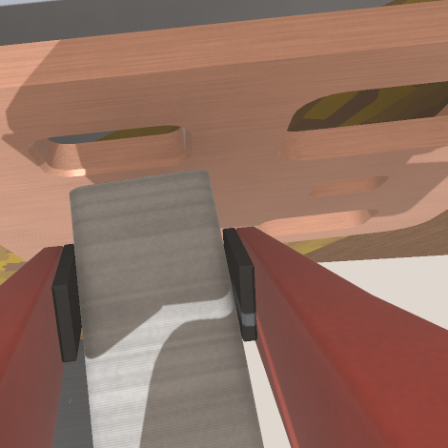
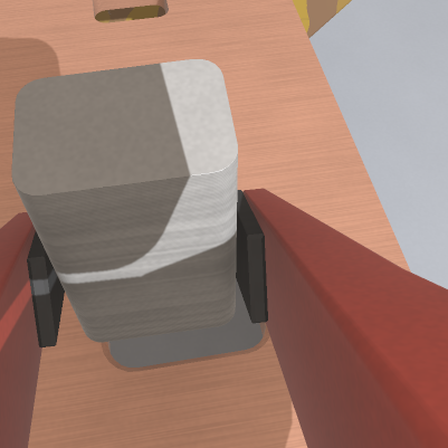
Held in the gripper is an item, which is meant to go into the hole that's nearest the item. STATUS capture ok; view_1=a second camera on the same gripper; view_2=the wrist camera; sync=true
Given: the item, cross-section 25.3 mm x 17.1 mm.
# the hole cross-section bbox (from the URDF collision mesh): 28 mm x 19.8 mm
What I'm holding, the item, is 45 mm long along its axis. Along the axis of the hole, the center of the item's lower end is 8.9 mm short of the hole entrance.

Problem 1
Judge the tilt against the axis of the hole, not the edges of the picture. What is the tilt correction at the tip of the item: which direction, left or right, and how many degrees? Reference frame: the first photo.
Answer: Right, 3°
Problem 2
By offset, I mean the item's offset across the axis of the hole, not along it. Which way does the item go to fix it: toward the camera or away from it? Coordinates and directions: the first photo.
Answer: Away from the camera, 0.8 mm.
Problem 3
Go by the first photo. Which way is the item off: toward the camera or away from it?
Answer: Toward the camera, 0.8 mm.
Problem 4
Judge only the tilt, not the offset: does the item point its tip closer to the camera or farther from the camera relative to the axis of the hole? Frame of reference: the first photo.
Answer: Farther
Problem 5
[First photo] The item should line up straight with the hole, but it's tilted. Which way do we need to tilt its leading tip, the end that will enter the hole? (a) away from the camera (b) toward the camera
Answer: b
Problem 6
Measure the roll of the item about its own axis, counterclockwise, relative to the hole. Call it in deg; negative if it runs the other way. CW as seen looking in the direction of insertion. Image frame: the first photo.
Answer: -3
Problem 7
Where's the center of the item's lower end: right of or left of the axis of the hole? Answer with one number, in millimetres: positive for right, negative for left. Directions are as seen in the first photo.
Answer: 4.5
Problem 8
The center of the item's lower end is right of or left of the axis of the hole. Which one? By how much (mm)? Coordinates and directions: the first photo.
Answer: Right, 4.5 mm
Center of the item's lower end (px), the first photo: [141, 194]
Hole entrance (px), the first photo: [114, 153]
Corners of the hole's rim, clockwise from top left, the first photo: [27, 142], [185, 125], [186, 162], [53, 177]
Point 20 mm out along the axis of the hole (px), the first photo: [121, 255]
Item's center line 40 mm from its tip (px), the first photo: [175, 425]
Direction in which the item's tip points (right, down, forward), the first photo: [-0.16, -0.91, 0.38]
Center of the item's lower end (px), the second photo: [156, 285]
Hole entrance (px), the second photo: [182, 302]
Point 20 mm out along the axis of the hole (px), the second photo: [181, 244]
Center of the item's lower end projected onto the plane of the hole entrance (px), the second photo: [158, 308]
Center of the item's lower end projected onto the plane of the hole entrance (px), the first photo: [137, 150]
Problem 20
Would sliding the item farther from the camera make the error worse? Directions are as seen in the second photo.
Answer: No
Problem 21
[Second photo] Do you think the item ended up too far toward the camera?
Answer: Yes
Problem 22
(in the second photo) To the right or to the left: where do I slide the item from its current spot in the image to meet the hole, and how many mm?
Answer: To the right, 4.5 mm
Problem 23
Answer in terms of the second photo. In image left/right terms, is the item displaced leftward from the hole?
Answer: Yes
